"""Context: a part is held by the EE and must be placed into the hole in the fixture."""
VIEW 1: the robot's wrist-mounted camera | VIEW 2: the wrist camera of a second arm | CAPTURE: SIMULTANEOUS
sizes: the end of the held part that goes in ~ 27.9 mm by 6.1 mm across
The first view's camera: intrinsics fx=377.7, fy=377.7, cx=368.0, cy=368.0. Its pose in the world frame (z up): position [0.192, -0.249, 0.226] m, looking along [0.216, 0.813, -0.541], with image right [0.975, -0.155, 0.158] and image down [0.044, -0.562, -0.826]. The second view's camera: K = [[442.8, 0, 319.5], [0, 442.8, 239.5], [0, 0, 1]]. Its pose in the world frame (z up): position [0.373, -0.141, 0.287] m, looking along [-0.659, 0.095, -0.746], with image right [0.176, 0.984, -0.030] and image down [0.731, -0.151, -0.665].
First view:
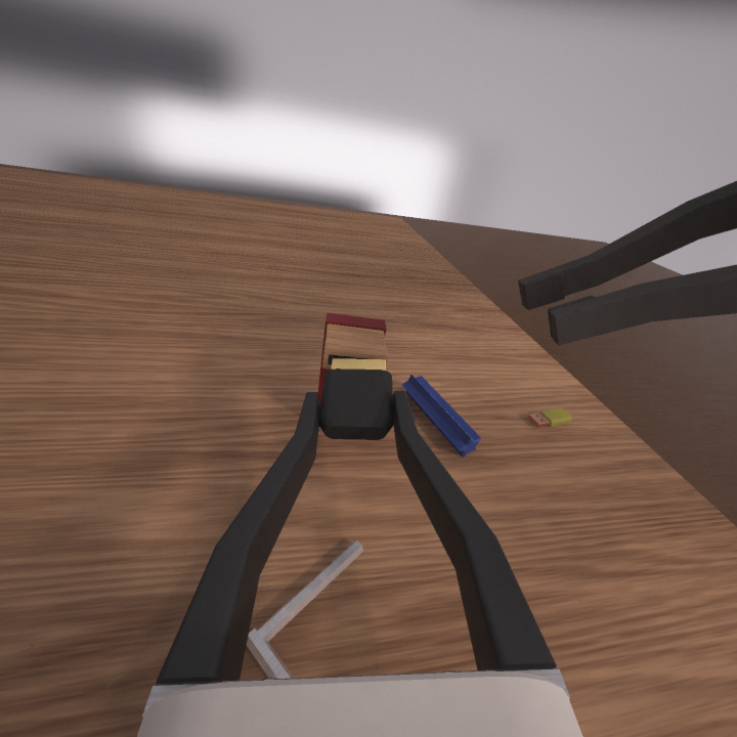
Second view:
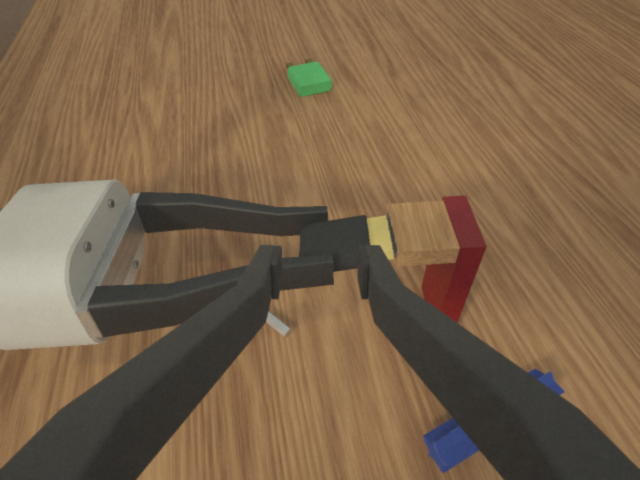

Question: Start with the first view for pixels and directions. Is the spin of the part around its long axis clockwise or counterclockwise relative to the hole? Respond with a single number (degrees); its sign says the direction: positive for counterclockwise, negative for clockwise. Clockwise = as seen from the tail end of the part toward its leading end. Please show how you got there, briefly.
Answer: Across its leading end, its midline runs from (332, 362) to (385, 363)
Matched to the hole, that would run from (332, 359) to (385, 366)
So it's rolled about 9° counterclockwise
Answer: +9
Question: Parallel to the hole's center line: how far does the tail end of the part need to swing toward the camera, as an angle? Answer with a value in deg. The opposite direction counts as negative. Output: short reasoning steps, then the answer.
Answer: Leading end at (359, 363)
30 mm back along its center line: (356, 405)
If it were straight, that would be at (360, 398)
The difference has a component of 8.3 px away from the camera
At about 1.69 px/mm, that's 8.3 / 1.69 = 4.9 mm
Its tail end leans asin(4.9 / 30) = 9° that way, so its leading end points toward the camera
Answer: +9
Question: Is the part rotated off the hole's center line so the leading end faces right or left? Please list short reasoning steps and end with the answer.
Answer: Leading end at (359, 363)
30 mm back along its center line: (356, 405)
If it were straight, that would be at (360, 398)
The difference has a component of 3.6 px left
At about 2.15 px/mm, that's 3.6 / 2.15 = 1.7 mm
Its tail end leans asin(1.7 / 30) = 3° that way, so its leading end points right
Answer: right
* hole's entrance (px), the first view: (354, 362)
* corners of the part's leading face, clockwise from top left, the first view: (332, 358), (385, 359), (385, 367), (333, 366)
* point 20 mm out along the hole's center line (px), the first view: (355, 384)
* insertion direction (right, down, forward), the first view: [-0.04, -0.55, 0.83]
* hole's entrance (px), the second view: (391, 234)
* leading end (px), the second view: (390, 236)
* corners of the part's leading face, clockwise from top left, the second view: (386, 215), (392, 250), (394, 259), (387, 224)
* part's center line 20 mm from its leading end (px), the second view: (351, 242)
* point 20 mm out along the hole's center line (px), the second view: (352, 236)
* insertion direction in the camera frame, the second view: [1.00, -0.06, 0.01]
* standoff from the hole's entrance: 1.3 mm
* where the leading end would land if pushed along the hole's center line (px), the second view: (392, 236)
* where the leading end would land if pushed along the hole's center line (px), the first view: (359, 361)
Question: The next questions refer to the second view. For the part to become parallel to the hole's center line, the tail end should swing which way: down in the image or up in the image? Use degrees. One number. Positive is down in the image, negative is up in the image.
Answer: -5
